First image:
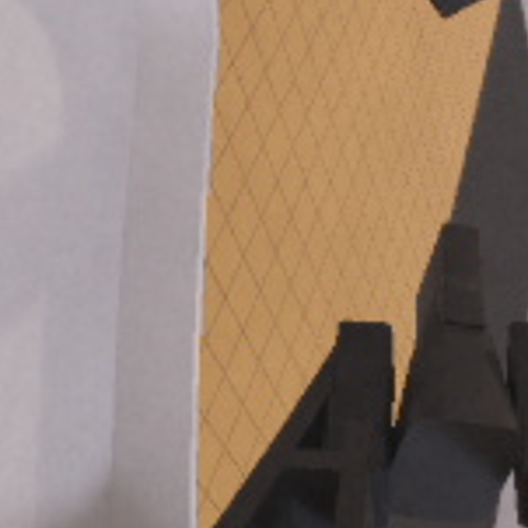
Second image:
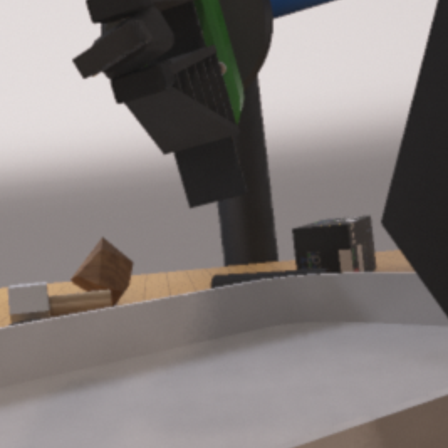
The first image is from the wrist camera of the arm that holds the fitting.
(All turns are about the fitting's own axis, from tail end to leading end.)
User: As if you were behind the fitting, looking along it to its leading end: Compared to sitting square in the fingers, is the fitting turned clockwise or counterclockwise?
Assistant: Clockwise
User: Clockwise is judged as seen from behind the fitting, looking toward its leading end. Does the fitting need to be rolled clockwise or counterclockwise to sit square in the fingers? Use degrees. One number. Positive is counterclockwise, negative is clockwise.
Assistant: 15
